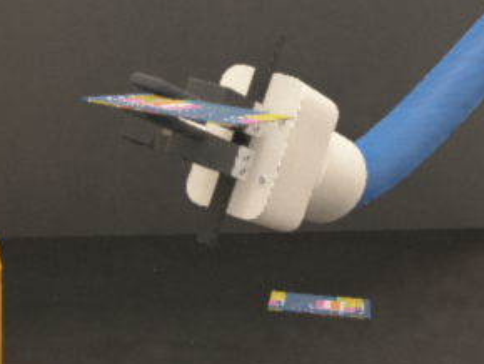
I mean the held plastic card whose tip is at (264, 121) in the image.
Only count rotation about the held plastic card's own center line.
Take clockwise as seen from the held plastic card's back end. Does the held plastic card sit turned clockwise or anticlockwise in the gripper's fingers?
Clockwise
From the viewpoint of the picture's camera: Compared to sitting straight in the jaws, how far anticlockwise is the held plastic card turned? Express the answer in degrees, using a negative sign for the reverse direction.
17
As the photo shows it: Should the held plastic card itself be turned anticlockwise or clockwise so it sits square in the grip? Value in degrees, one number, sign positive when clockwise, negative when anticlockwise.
17
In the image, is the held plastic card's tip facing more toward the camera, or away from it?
Toward
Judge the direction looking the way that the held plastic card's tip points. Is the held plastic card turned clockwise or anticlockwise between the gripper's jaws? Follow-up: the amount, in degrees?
17° clockwise
